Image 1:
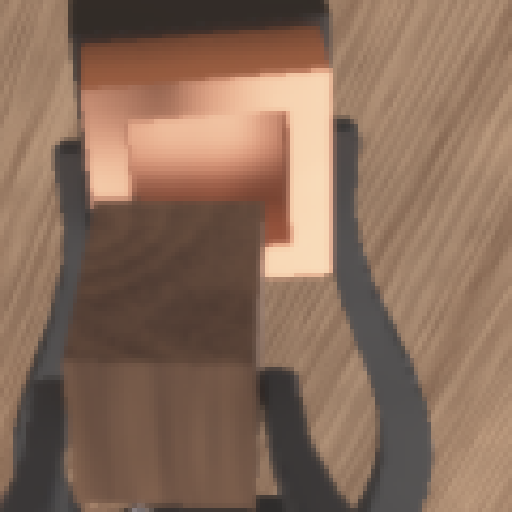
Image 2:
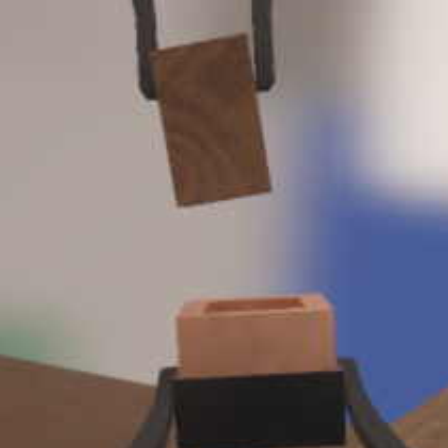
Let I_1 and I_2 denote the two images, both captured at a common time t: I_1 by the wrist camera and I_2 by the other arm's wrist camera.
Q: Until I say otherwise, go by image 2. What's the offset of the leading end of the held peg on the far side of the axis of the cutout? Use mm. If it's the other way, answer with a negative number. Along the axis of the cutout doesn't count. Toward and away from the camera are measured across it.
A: 3
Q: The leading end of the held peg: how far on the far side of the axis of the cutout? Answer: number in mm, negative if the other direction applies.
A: 3
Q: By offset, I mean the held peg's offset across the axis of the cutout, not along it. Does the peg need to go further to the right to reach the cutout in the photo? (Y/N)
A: Y
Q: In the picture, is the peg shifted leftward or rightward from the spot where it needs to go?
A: It's shifted leftward.
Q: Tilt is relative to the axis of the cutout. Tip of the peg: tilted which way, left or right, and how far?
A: 6° to the right
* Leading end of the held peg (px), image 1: [181, 269]
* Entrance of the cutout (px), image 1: [210, 185]
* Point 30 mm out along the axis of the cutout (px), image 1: [223, 314]
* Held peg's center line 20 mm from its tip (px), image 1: [169, 366]
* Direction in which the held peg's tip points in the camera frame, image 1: [0.11, -0.61, 0.79]
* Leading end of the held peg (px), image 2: [226, 198]
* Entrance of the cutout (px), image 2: [253, 304]
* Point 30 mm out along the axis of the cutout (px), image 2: [246, 171]
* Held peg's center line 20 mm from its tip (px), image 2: [211, 109]
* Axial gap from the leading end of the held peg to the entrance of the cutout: 24 mm
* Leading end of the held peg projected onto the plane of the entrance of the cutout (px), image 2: [232, 304]
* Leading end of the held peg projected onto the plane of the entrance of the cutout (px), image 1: [173, 168]
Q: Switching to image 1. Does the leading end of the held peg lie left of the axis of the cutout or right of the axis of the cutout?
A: Left
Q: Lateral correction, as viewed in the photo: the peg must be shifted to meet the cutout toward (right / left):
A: Right
